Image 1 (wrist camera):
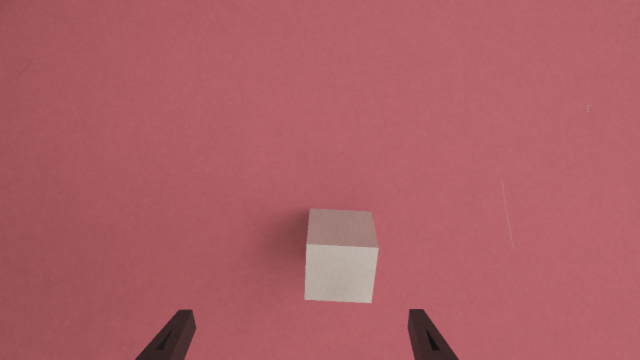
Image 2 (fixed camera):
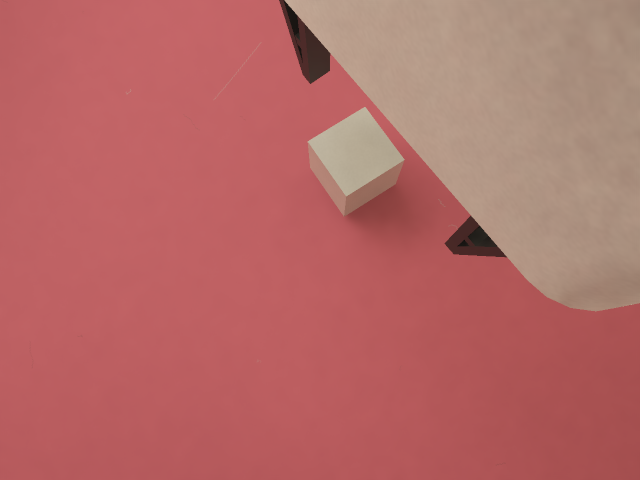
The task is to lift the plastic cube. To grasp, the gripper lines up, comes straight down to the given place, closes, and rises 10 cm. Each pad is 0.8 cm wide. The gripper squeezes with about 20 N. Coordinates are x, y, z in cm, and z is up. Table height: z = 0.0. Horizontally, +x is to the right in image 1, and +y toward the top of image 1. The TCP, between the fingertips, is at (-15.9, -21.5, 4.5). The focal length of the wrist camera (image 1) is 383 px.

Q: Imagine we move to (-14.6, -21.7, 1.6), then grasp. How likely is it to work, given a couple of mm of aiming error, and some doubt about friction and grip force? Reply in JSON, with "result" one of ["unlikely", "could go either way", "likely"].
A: {"result": "likely"}

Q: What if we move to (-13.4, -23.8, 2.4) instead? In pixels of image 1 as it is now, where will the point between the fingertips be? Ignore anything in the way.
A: (371, 323)
